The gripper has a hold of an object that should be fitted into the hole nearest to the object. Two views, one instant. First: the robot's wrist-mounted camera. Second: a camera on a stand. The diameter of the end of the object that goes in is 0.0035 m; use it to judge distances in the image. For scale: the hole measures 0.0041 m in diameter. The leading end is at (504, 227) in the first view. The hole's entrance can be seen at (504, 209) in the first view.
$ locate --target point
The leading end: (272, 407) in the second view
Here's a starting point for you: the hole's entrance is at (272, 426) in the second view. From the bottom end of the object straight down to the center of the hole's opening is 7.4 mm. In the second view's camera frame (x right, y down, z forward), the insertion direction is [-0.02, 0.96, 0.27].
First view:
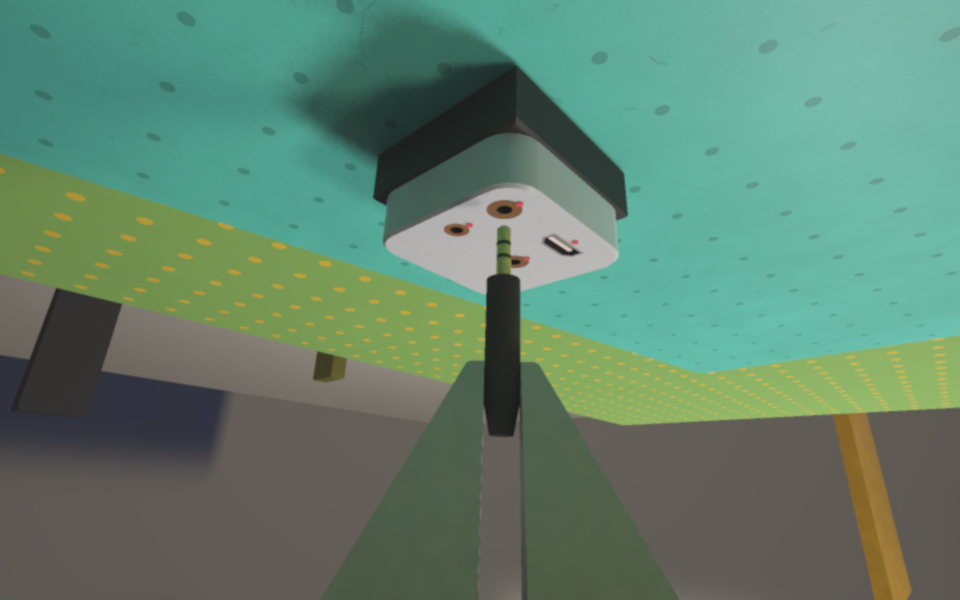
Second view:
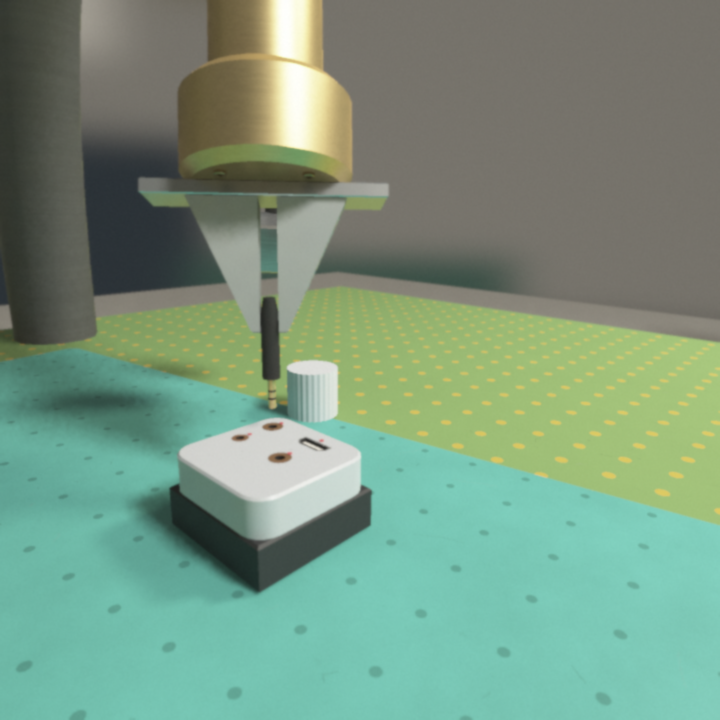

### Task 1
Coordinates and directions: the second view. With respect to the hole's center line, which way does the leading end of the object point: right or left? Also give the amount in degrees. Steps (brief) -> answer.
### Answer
Leading end at (272, 407)
30 mm back along its center line: (270, 342)
If it were straight, that would be at (270, 342)
The difference has a component of 0.0 px right
At about 2.36 px/mm, that's 0.0 / 2.36 = 0.0 mm
Its tail end leans asin(0.0 / 30) = 0° that way
Answer: 0°
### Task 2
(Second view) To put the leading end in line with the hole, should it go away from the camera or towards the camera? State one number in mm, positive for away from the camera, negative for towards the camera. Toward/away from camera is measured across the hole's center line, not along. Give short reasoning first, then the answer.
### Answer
The second view: leading end at (272, 407), hole at (272, 426)
The first view: leading end at (504, 227), hole at (504, 209)
Let g be the gap along the axis, d the offset away from the second view's camera, and s the offset to the right in the second view
s ≈ 0.1 mm
In the second view it looks 8.3 mm out along the axis: 0.92 g + 0.38 d = 8.3
In the first view it looks 4.4 mm out along the axis: 0.85 g - 0.52 d - 0.02 s = 4.4
Solving: g = 7.5 mm, d = 3.7 mm
Answer: -3.7
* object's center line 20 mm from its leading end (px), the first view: (503, 304)
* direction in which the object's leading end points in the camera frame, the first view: [0.04, -0.93, 0.36]
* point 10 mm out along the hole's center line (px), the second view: (272, 405)
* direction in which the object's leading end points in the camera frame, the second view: [-0.02, 0.96, 0.27]
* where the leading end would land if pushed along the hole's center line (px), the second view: (272, 423)
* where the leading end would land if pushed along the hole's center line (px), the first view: (504, 201)
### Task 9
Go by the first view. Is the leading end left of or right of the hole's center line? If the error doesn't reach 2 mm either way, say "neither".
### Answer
neither
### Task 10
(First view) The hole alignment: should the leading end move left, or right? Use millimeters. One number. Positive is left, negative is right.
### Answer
0.0
